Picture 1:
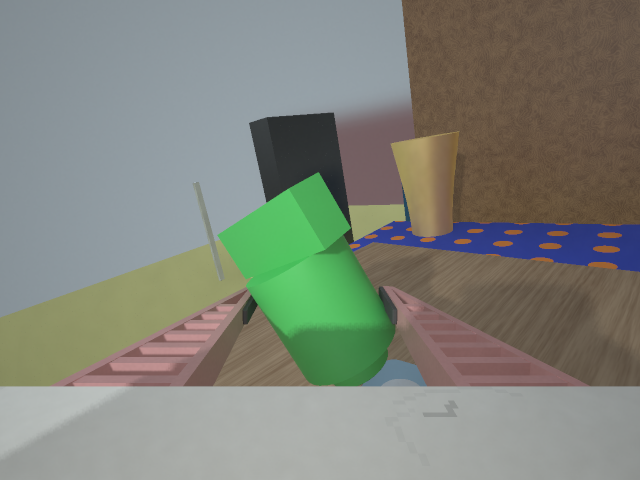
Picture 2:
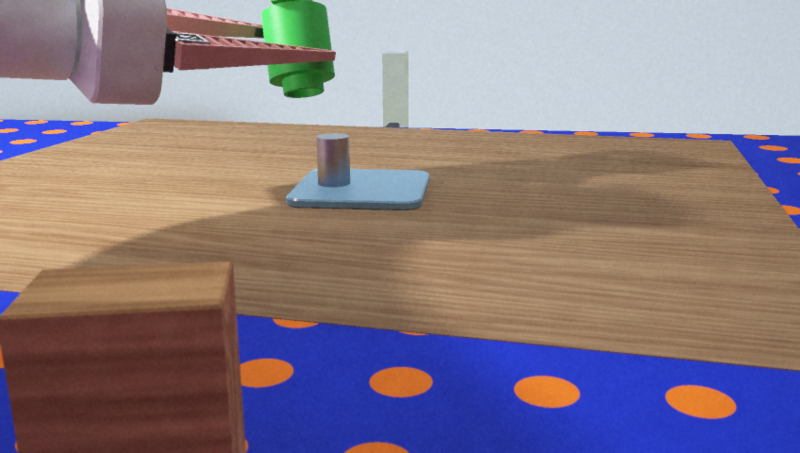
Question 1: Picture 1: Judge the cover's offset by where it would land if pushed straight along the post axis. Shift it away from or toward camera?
Away

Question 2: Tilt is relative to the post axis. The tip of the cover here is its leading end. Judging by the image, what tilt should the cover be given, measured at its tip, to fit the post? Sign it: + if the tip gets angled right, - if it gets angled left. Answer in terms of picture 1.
-21°

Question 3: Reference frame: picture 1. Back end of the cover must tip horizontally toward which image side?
Right

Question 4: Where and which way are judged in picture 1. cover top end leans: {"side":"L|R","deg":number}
{"side":"L","deg":21}

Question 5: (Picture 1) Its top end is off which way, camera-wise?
Away from the camera.

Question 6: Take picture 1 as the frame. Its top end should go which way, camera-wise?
Toward the camera.

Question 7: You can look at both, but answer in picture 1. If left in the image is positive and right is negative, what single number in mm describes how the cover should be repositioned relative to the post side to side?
-13.9 mm

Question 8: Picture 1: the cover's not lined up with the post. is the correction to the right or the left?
to the right

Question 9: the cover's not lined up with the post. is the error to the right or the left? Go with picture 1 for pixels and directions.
to the left
